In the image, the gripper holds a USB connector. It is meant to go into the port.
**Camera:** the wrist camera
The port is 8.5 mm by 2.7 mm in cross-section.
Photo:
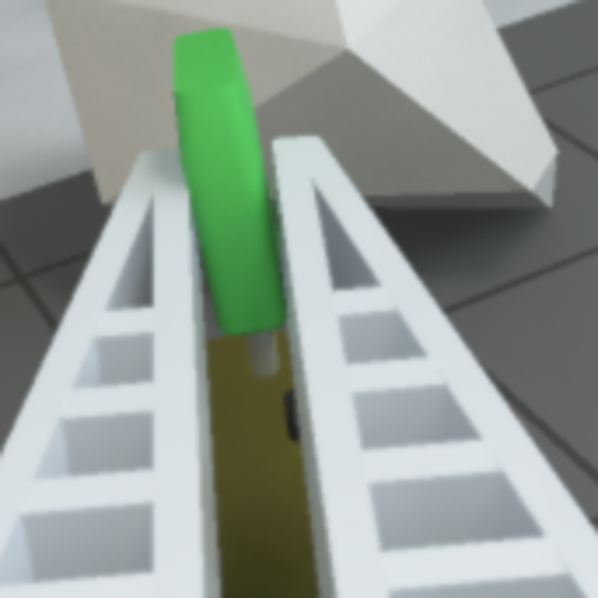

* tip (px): (263, 352)
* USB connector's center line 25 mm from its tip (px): (214, 112)
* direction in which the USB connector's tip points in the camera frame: [0.17, 0.83, 0.53]
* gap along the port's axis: 0.0108 m
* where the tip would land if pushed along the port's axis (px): (276, 440)
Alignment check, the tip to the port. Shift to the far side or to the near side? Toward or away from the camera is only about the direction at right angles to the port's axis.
far side
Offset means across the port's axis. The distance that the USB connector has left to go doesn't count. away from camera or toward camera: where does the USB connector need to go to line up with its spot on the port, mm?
away from camera, 3.4 mm
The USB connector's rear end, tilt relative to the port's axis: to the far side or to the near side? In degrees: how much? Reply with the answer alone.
far side, 3°
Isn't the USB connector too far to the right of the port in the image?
No
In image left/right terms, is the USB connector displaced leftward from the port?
Yes
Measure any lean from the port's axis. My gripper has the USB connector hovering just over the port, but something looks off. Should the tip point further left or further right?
Further left.
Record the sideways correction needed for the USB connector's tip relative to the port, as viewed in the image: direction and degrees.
Left, 3°
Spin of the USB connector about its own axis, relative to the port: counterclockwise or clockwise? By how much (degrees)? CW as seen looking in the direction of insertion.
clockwise, 1°
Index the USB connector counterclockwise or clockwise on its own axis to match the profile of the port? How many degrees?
counterclockwise, 1°
